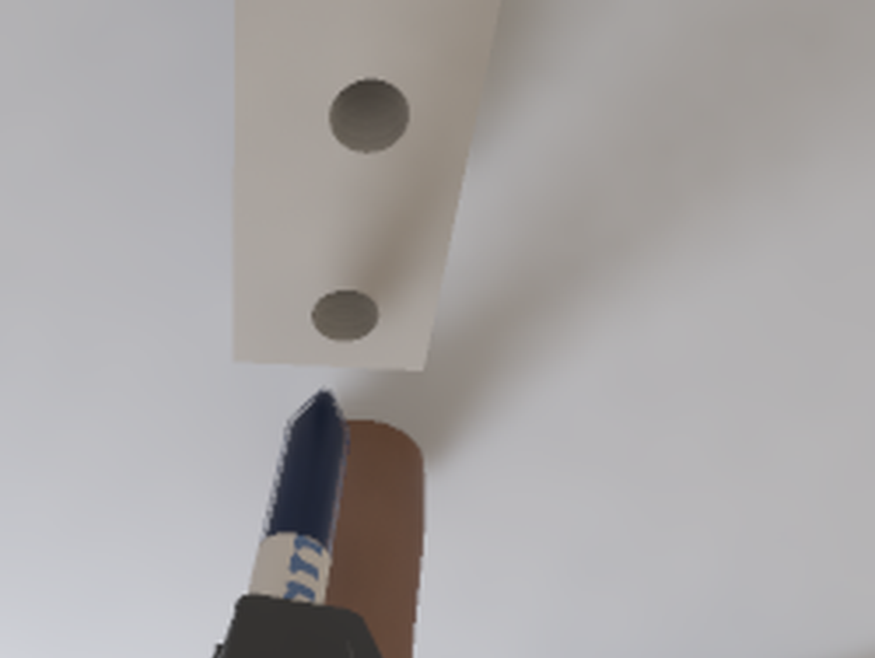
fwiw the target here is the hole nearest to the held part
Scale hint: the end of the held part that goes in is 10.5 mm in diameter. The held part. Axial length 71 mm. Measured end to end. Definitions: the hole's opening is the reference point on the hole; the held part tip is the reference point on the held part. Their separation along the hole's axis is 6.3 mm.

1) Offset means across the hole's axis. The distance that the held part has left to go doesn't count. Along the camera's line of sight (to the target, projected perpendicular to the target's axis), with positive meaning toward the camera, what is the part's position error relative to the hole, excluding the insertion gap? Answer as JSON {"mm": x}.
{"mm": -11.3}
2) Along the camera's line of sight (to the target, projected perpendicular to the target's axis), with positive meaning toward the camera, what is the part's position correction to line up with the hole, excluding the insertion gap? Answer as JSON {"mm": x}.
{"mm": 11.3}
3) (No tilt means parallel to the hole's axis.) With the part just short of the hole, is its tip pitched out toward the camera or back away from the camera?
Back away from the camera
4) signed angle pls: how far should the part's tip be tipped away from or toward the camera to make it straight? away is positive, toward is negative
-3°
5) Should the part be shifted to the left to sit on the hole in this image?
No
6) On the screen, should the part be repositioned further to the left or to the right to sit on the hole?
It should be repositioned further to the right.
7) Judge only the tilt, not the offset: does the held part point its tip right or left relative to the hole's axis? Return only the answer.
right
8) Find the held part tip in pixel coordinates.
(326, 393)
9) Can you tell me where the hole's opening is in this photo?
(345, 316)
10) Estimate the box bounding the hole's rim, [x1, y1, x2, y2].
[311, 289, 379, 341]
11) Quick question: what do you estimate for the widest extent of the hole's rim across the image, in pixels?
67
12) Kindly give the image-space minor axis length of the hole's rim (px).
51
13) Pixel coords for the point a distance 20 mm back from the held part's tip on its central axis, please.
(308, 480)
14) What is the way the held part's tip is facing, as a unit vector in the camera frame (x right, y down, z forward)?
[0.15, -0.70, 0.70]
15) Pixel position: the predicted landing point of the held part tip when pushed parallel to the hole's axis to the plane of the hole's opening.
(325, 367)
